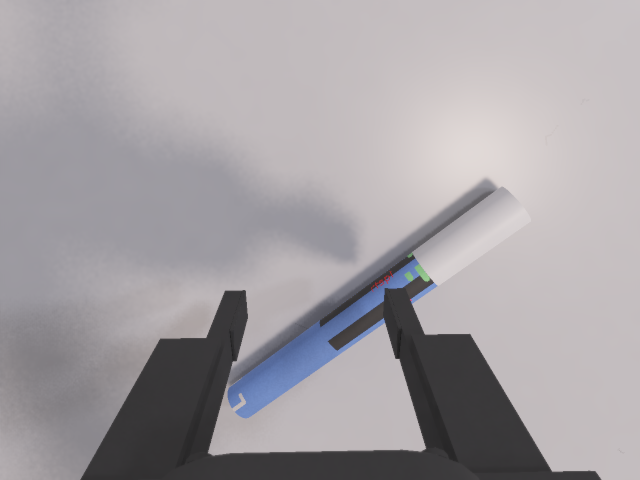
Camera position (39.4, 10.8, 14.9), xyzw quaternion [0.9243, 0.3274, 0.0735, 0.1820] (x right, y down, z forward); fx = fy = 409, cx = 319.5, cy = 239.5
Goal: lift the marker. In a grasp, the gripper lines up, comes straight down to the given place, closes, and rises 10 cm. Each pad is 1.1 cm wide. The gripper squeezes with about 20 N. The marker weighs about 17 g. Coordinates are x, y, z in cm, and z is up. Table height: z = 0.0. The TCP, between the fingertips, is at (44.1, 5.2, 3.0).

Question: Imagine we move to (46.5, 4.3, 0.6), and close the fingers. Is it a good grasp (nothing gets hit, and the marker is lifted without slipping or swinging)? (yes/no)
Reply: yes

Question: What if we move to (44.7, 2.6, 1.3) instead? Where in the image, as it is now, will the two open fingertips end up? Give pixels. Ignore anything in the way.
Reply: (228, 334) and (343, 332)
